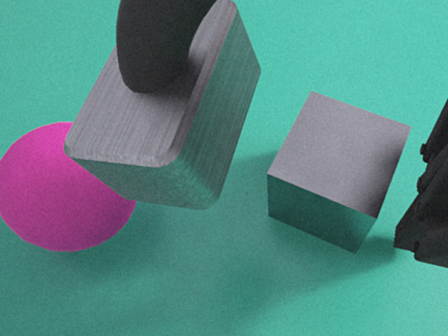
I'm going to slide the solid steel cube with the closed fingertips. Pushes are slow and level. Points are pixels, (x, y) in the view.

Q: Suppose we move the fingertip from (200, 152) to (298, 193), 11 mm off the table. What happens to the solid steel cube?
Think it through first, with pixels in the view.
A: In the view, it goes mostly right.
The center of mass is at (334, 175). Projected to the push's height, it's at (330, 186).
The push's line passes below the center of mass.
Pushing right, below the center of mass, turns it counterclockwise.
Answer: It slides, and turns counterclockwise by about 10° (seen from above).
